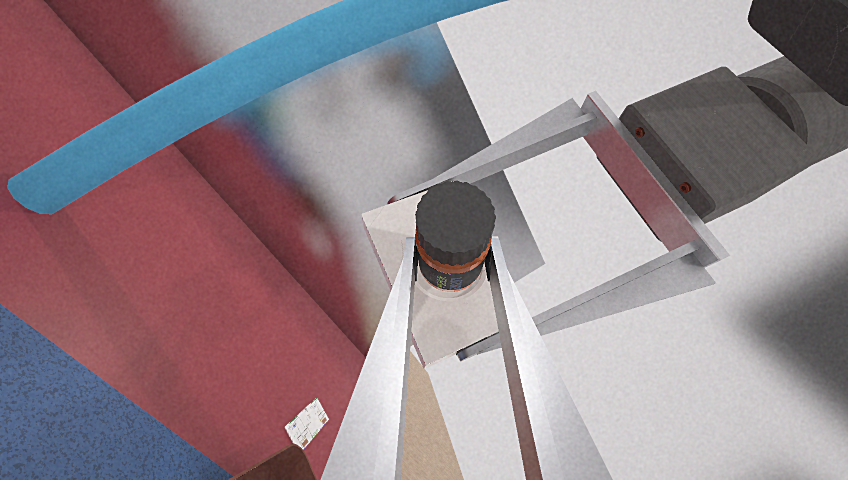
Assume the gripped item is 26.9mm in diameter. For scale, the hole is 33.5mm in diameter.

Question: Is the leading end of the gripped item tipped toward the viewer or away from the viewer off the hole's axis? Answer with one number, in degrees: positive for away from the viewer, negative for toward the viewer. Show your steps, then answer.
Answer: If it were straight, the gripped item would be seen about 22° from end-on
It's seen about 19° from end-on
Its back end leans 22 - 19 = 3° toward the viewer, so its leading end points away from the viewer
Answer: 3
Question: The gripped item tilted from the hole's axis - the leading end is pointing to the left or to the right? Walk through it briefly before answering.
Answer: Leading end at [450, 262]
30 mm back along its center line: [453, 234]
If it were straight, that would be at [460, 232]
The difference has a component of 5.9 px to the left
At about 2.84 px/mm, that's 5.9 / 2.84 = 2.1 mm
Its back end leans asin(2.1 / 30) = 4° that way, so its leading end points to the right
Answer: right
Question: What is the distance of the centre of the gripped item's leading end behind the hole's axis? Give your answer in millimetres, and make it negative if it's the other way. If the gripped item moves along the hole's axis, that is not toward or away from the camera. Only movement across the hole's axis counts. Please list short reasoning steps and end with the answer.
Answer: Leading end at [450, 262], hole at [447, 261]
Gap along the axis ≈ 12.3 mm
Pushed straight in, it lands at [447, 272]
Its miss has a component of 10.0 px toward the viewer
Scale that way ≈ 2.03 px/mm
Offset = 10.0 / 2.03 = 4.9 mm
Answer: -4.9
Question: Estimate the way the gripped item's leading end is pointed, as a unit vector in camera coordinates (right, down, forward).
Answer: [0.03, 0.39, 0.92]
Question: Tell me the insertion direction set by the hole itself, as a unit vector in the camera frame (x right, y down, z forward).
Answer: [-0.05, 0.41, 0.91]
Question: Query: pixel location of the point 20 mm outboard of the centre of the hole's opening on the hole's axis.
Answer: [453, 244]
